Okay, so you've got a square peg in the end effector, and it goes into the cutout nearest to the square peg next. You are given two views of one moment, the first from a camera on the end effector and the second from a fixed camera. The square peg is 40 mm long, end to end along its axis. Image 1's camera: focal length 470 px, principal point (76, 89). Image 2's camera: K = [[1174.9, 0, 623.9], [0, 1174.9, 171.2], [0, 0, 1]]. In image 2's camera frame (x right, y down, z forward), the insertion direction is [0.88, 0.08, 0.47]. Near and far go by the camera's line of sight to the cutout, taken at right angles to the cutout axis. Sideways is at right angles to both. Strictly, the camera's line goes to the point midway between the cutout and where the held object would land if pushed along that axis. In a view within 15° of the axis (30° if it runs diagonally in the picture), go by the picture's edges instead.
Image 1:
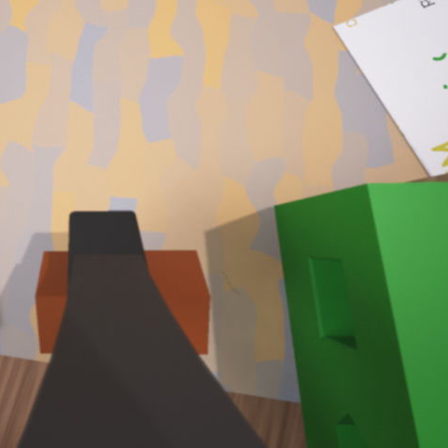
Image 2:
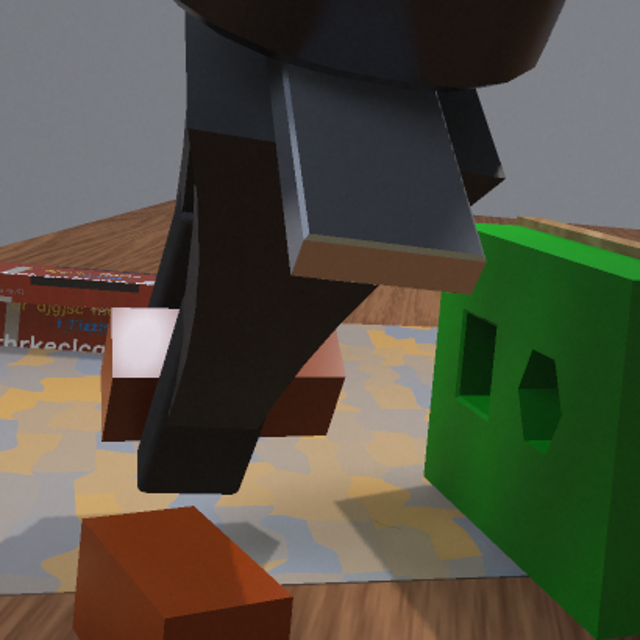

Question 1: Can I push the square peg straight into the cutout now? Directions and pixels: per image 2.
No. Twist the square peg 35° anticlockwise, as seen from its back end. Shift the square peg 0.0020 m toward the top of the picture. Then slide it straight in.
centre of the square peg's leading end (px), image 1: (201, 299)
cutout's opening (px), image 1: (330, 300)
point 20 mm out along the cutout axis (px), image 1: (244, 300)
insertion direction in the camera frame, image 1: [1.00, -0.03, -0.07]
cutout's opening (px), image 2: (475, 362)
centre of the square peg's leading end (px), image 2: (329, 373)
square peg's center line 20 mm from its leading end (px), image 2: (221, 373)
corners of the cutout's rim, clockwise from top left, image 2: (464, 311), (495, 327), (486, 417), (456, 396)
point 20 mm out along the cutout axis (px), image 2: (379, 362)
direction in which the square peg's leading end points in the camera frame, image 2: [0.88, 0.08, 0.47]
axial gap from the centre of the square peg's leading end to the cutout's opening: 0.0297 m
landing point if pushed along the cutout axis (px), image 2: (474, 372)
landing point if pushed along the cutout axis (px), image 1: (326, 299)
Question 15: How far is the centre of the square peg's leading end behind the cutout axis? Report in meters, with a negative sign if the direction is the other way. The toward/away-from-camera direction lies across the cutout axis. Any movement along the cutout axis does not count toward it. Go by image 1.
0.0020
